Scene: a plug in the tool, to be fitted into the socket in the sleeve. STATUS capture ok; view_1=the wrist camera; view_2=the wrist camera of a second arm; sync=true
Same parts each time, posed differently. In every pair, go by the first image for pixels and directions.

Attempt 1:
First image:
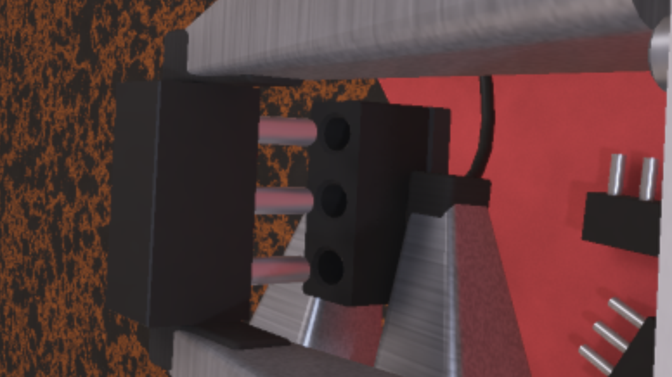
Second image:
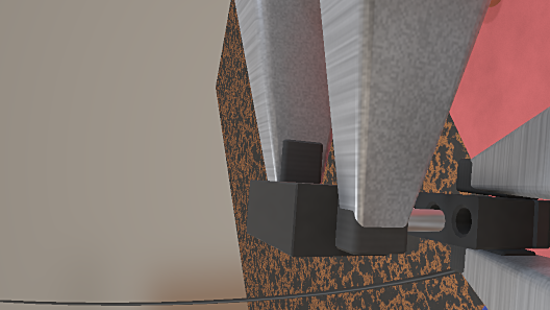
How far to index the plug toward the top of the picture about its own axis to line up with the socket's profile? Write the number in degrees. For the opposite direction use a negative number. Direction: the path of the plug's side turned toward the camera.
0
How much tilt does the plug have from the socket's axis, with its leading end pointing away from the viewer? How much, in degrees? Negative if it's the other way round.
0
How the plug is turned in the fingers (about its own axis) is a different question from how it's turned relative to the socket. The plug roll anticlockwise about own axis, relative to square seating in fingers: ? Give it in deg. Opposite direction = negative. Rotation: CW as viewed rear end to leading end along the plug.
0
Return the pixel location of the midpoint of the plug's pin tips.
x=303, y=200
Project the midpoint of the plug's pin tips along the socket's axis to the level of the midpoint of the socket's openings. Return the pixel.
x=330, y=200
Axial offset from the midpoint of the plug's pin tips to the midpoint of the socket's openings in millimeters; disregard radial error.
6.3 mm

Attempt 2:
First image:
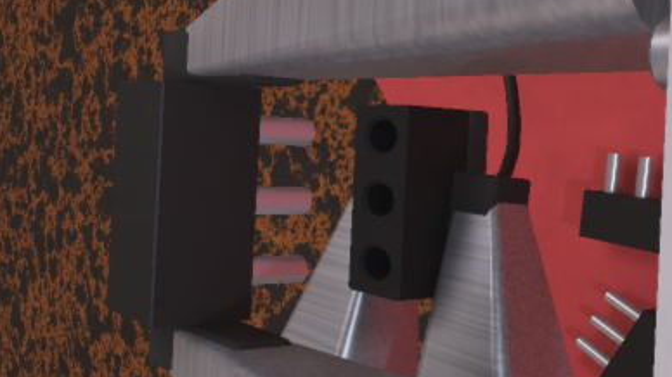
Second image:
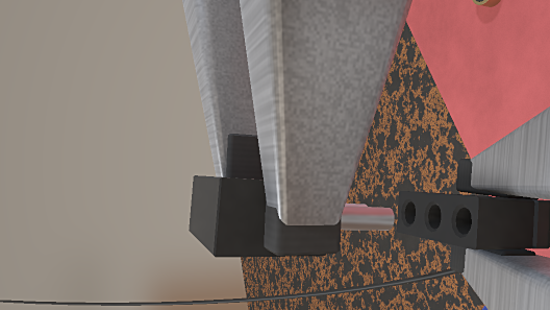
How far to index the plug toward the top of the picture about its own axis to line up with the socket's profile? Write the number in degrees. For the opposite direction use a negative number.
0
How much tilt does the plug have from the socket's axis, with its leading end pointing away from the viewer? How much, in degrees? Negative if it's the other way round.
0
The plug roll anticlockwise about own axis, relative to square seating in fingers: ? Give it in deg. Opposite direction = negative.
0
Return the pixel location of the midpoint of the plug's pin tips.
x=301, y=200
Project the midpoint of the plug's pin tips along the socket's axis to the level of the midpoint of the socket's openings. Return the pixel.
x=377, y=200
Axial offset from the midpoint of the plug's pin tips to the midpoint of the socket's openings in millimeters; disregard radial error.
19.1 mm

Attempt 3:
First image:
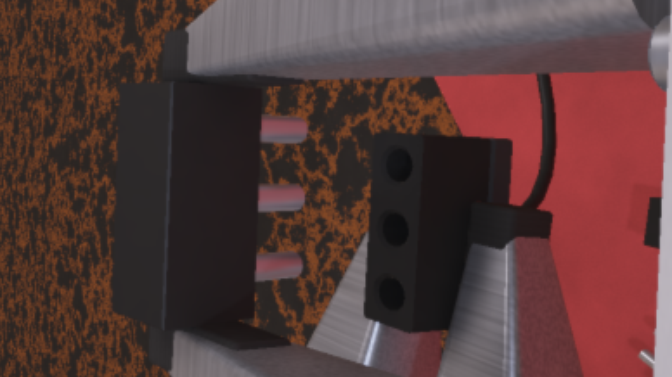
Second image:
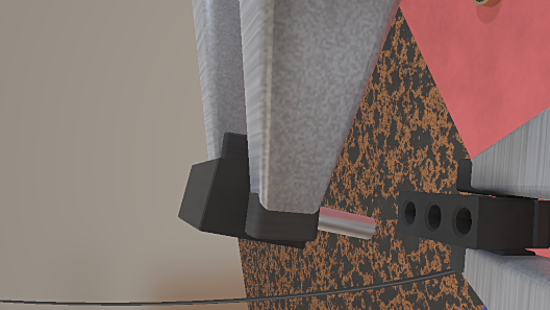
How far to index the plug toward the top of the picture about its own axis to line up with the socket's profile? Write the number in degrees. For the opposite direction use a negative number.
-1
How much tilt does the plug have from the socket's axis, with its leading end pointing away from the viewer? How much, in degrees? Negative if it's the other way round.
10
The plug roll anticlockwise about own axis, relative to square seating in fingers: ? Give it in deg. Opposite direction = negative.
0
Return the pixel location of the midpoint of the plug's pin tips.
x=294, y=197
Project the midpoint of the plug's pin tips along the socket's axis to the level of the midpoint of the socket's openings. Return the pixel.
x=382, y=197
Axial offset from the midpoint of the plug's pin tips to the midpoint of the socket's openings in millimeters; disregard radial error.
20.5 mm

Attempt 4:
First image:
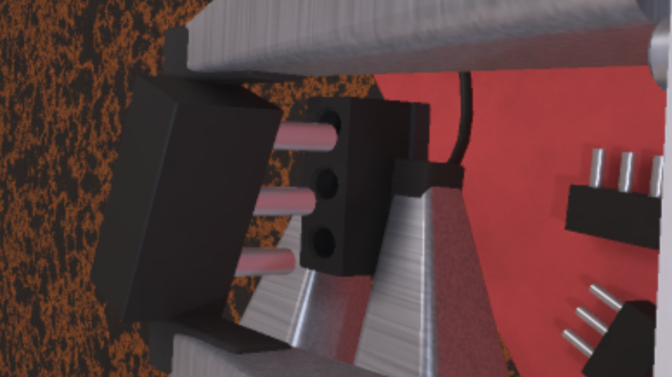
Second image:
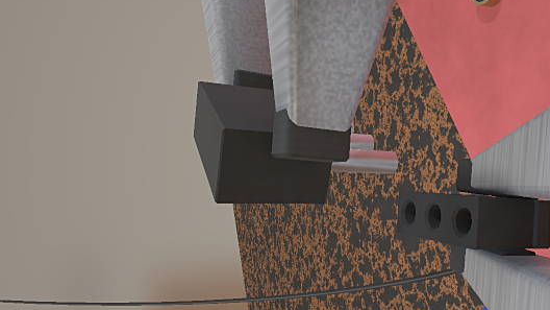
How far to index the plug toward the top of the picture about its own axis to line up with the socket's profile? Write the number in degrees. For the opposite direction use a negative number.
21
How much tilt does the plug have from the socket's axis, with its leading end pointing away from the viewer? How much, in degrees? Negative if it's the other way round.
-2
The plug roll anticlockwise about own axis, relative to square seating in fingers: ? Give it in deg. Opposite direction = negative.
-21
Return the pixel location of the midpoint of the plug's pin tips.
x=306, y=201
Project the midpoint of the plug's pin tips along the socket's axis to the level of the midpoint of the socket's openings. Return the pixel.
x=388, y=201
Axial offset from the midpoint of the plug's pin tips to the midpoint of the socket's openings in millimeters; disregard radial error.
19.8 mm

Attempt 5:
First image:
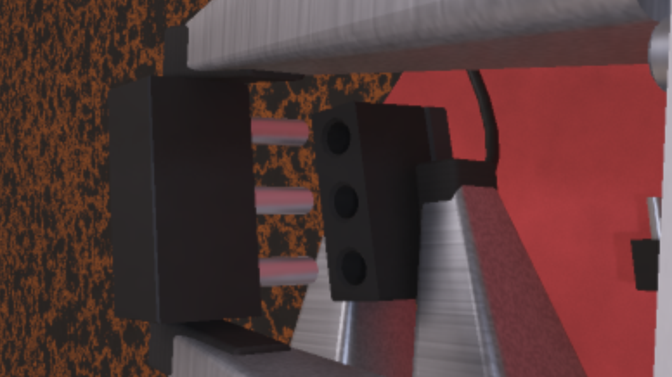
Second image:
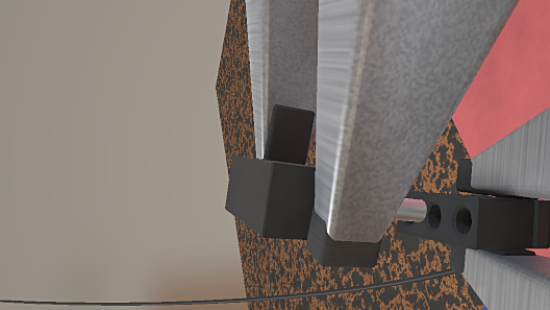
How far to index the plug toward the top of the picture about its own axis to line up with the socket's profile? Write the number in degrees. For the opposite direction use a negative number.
3
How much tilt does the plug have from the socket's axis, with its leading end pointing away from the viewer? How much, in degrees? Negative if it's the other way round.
3
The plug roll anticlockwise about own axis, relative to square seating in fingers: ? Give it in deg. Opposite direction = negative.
9
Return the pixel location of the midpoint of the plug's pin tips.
x=303, y=200
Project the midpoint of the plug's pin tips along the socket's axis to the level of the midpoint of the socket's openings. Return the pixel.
x=353, y=200
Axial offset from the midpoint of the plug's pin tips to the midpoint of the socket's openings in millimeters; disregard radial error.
11.3 mm
